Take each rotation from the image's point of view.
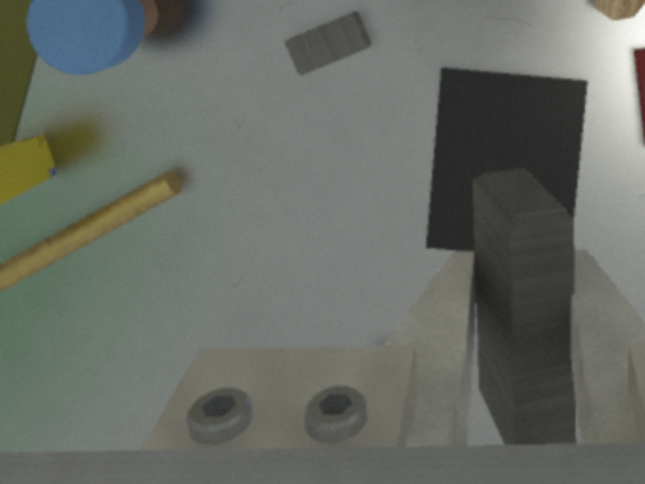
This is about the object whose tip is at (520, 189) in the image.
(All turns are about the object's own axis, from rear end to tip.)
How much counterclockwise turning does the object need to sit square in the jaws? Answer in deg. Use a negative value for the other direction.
-17.9
